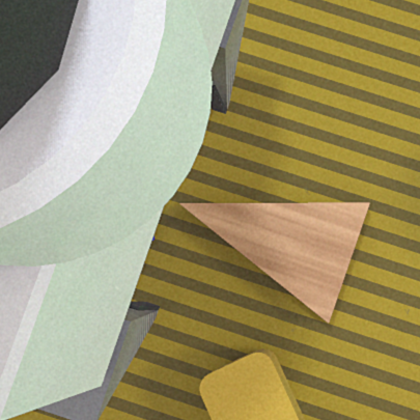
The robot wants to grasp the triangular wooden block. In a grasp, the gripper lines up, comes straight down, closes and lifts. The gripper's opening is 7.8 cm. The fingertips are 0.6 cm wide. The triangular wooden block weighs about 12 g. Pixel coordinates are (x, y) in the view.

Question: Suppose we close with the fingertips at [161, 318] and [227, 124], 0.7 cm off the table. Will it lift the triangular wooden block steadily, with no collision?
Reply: Yes
